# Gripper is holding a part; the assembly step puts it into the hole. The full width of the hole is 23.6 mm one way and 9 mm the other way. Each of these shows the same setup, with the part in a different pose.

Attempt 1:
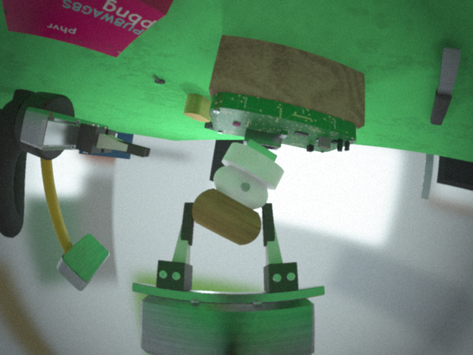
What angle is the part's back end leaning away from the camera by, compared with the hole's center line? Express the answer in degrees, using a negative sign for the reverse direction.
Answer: -6

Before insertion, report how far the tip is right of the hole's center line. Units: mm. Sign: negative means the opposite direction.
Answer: +1
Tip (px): [262, 148]
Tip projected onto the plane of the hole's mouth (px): [264, 140]
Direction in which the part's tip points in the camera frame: [0.48, -0.87, 0.11]

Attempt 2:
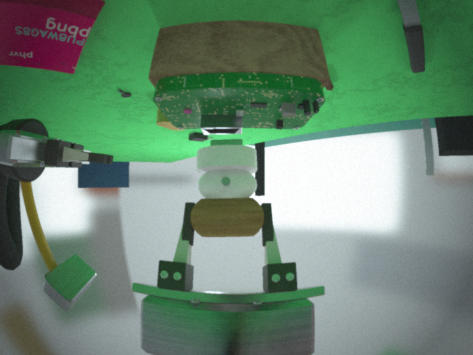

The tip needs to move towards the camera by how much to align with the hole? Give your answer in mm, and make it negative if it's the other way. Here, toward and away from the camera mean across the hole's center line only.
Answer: -1

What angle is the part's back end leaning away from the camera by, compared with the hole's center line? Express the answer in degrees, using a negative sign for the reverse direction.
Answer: -3

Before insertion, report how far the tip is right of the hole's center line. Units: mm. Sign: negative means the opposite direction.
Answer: +4
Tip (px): [226, 141]
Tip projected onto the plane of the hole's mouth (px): [226, 130]
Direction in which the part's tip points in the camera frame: [-0.02, -0.99, 0.16]

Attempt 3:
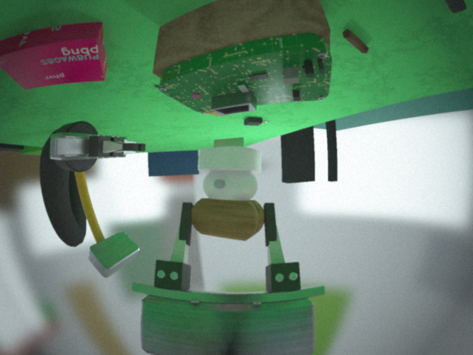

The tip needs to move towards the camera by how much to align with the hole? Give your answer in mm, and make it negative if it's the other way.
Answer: +2

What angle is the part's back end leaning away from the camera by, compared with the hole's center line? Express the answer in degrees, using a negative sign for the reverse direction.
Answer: -2

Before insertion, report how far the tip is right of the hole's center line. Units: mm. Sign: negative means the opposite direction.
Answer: -2
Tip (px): [230, 139]
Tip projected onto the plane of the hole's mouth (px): [231, 110]
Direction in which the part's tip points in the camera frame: [0.03, -1.00, 0.07]

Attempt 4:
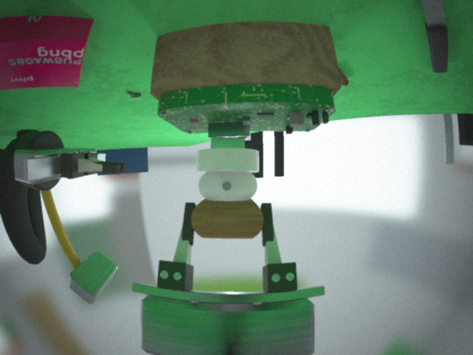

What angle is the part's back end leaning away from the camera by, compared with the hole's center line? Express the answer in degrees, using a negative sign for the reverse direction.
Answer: 0

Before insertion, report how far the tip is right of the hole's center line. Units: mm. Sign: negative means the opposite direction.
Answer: -1
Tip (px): [227, 139]
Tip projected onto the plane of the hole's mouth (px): [228, 135]
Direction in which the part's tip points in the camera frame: [0.00, -1.00, 0.01]

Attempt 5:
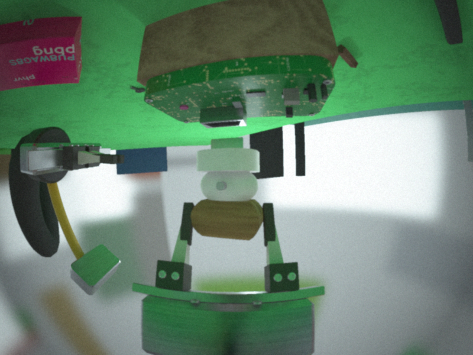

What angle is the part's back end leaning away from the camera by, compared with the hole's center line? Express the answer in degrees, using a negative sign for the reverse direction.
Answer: 0

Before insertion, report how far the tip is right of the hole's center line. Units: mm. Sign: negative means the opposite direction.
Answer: +3
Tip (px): [228, 139]
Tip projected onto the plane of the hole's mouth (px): [228, 125]
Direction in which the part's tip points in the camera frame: [0.00, -1.00, 0.01]

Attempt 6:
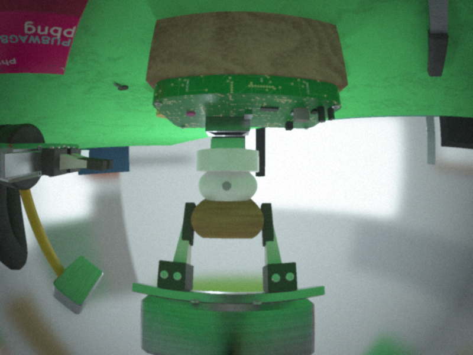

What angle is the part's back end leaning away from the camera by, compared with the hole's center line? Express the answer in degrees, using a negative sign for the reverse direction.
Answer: 0

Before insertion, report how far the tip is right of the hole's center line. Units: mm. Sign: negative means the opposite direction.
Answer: 0
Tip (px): [227, 139]
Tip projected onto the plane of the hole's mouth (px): [228, 133]
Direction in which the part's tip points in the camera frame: [0.00, -1.00, 0.01]

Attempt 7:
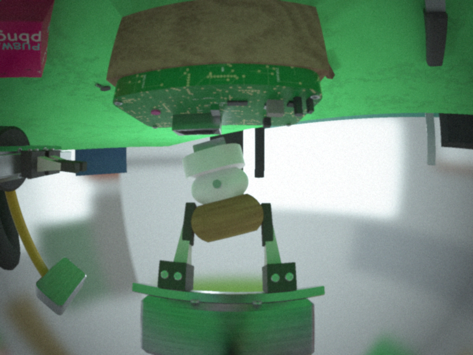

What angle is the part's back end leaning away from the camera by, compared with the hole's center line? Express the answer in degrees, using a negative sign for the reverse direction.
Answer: -7

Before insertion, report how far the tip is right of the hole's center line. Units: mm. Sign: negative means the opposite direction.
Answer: +8
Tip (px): [208, 142]
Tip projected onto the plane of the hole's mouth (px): [209, 138]
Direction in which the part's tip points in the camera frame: [-0.26, -0.96, 0.09]

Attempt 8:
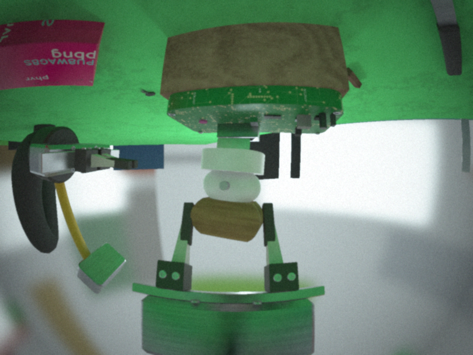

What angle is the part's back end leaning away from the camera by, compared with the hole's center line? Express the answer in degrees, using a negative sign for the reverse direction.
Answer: 0

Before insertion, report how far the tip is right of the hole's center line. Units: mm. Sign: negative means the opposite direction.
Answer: -2
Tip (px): [235, 139]
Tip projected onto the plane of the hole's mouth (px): [235, 135]
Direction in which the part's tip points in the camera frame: [0.09, -1.00, 0.00]
